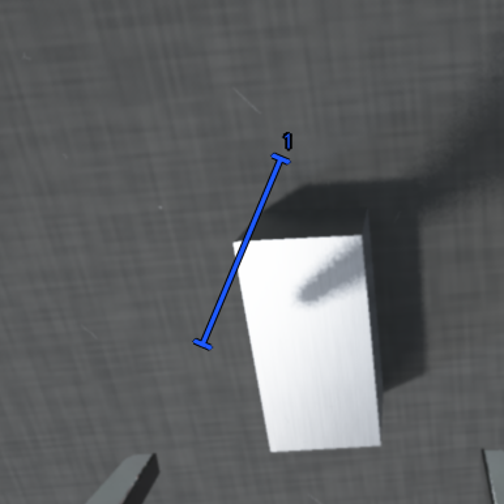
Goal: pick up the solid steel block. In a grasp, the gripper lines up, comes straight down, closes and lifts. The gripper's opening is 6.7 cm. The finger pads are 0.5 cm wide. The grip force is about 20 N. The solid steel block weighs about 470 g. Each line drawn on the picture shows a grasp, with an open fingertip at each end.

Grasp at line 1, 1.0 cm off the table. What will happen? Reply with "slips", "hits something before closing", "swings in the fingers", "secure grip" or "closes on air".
slips
